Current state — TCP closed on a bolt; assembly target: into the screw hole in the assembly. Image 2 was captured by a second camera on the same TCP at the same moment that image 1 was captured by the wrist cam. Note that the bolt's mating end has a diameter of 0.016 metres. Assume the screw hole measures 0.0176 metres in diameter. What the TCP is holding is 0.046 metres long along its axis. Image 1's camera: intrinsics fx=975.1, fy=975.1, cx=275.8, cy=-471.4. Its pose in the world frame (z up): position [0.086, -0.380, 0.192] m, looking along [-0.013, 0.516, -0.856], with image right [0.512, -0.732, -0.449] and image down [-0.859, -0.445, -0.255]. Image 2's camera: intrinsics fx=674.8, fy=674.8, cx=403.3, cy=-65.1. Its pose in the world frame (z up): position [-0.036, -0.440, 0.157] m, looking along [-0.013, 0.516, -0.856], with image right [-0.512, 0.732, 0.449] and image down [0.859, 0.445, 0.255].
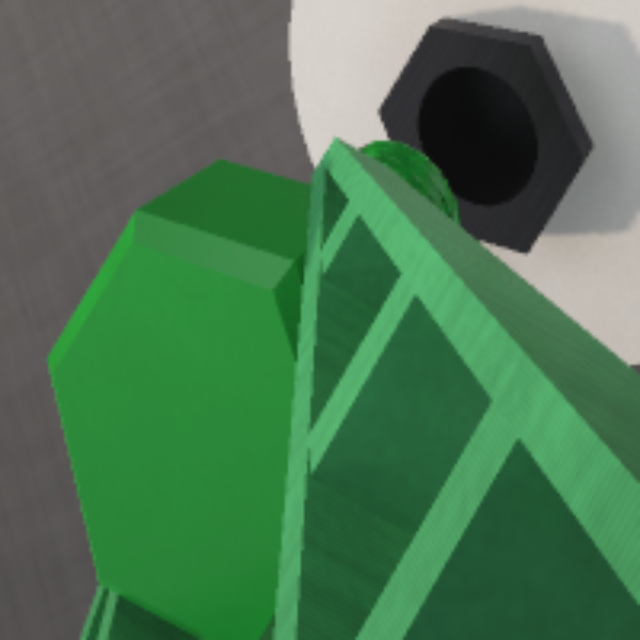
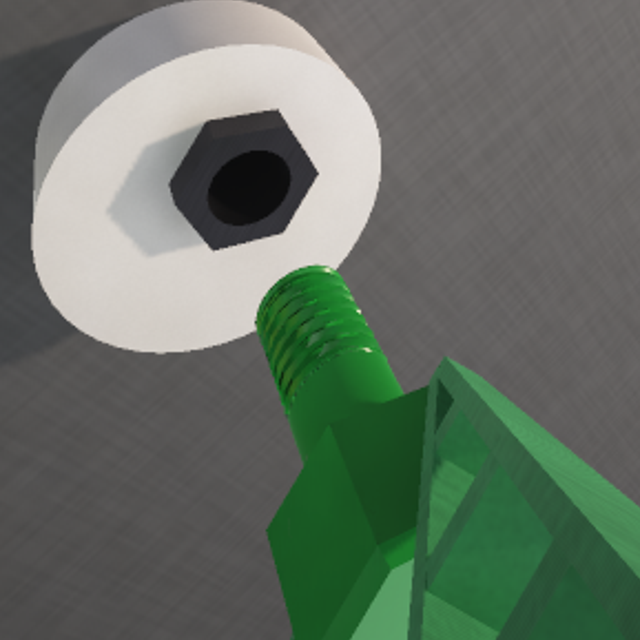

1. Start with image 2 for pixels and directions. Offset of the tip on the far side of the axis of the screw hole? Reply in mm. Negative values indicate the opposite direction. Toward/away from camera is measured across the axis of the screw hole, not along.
0.0
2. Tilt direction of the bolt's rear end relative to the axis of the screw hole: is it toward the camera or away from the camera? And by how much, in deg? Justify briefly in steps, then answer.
Tip at [301, 304]
30 mm back along its center line: [374, 473]
If it were straight, that would be at [375, 473]
The difference has a component of 0.3 px toward the camera
At about 4.94 px/mm, that's 0.3 / 4.94 = 0.1 mm
Its rear end leans asin(0.1 / 30) = 0° that way
Answer: 0 deg
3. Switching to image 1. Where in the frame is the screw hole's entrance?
[476, 134]
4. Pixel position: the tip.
[396, 215]
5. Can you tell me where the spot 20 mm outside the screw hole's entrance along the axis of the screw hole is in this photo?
[432, 178]
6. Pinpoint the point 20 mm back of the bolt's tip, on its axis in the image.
[327, 287]
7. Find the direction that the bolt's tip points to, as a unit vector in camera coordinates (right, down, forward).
[0.44, 0.25, 0.86]
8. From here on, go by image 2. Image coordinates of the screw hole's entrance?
[250, 188]
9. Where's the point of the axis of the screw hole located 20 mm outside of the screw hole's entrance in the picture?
[277, 251]
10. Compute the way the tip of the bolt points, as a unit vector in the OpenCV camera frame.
[-0.44, -0.25, 0.86]
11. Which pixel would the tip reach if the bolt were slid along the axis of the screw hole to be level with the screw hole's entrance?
[250, 188]
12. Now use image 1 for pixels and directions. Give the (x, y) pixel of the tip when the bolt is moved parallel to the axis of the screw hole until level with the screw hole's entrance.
[476, 135]
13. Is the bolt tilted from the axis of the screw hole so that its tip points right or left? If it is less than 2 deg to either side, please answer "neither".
neither
